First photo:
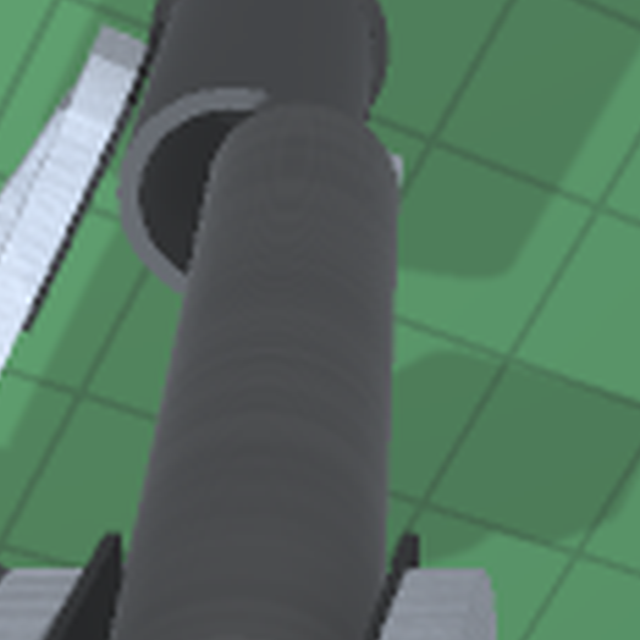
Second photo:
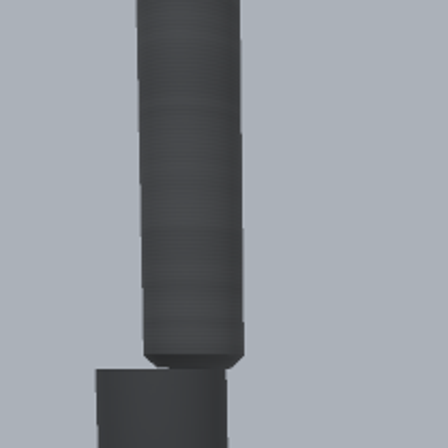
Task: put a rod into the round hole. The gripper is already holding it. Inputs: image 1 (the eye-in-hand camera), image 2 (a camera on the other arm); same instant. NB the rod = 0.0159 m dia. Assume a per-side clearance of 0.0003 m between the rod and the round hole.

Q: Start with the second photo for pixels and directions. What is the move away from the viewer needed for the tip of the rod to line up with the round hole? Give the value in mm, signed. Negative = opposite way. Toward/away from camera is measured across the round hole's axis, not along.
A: -3.0
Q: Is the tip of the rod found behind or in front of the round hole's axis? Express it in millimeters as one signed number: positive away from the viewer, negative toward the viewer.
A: 3.0
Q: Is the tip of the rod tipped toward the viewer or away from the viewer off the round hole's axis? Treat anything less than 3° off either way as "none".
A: none
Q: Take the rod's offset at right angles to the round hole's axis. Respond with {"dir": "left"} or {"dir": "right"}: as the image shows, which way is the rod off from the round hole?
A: {"dir": "right"}
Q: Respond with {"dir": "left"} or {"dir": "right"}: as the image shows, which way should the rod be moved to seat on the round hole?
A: {"dir": "left"}
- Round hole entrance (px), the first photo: x=238, y=201
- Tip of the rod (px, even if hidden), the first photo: x=305, y=184
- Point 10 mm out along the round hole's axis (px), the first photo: x=229, y=243
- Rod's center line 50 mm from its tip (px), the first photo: x=276, y=420
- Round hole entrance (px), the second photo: x=161, y=369
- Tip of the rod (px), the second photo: x=194, y=368
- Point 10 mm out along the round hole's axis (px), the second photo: x=159, y=305
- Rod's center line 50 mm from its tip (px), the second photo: x=189, y=46
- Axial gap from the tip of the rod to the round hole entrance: 0.2 mm
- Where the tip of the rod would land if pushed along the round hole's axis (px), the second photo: x=194, y=369
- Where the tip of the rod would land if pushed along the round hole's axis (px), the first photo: x=305, y=183
